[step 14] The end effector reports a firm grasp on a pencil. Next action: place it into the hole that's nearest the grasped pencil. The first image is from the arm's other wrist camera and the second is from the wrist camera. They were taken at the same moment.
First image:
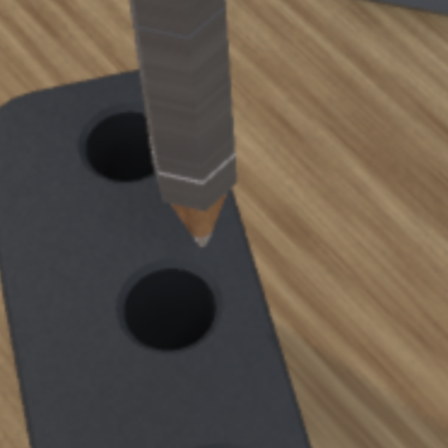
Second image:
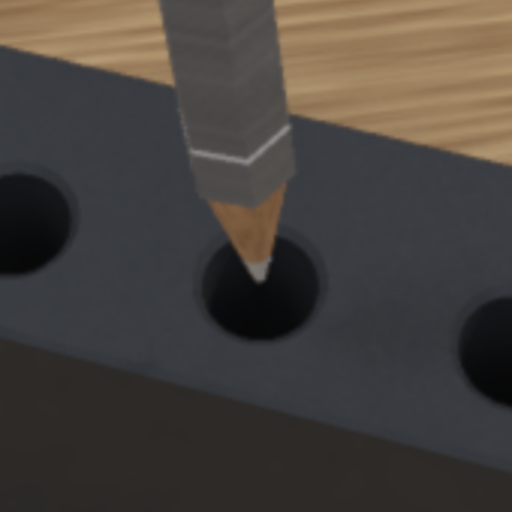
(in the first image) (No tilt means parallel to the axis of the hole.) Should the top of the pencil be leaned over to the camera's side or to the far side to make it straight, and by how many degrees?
To the far side, 6 degrees.
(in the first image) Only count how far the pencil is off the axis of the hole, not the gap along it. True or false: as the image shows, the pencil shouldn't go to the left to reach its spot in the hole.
False
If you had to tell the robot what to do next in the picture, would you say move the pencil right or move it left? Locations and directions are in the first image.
I'd say move it left.
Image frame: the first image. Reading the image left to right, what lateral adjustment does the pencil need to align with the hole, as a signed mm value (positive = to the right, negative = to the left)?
-4.8 mm
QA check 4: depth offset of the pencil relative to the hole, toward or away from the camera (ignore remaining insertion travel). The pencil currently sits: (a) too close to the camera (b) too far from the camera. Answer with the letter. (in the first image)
b
